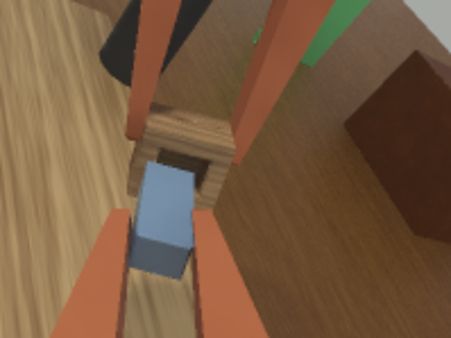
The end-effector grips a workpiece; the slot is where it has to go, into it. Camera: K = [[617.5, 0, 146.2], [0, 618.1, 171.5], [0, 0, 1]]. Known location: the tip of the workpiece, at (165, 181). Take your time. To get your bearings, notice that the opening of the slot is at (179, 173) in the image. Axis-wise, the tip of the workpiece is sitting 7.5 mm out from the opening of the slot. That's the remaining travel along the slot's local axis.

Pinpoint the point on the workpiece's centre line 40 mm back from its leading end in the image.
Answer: (159, 248)

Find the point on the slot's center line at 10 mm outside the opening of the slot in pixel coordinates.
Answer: (180, 188)

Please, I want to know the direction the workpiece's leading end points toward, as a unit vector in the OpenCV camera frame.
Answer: [0.07, -0.47, 0.88]

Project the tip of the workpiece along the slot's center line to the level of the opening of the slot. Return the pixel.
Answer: (165, 170)

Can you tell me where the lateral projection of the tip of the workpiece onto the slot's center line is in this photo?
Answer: (180, 184)

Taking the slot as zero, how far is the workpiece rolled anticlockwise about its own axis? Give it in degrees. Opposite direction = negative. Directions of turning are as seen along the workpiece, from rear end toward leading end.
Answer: 0

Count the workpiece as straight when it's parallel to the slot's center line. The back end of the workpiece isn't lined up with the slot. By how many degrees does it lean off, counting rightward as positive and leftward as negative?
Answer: -3°

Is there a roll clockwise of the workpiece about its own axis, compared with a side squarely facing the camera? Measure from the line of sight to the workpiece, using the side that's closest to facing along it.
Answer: yes

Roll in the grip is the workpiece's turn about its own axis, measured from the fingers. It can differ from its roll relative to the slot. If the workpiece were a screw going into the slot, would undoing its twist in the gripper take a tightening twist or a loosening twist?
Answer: It would take a loosening twist of 15 degrees.

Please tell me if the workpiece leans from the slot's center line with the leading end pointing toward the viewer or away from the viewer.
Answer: away
